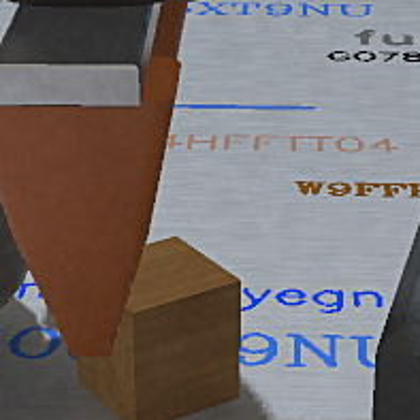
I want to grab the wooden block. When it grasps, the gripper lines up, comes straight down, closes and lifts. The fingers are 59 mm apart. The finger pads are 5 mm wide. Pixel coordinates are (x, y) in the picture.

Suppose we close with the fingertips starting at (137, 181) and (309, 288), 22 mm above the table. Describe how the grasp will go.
The fingers miss it, and close on air.
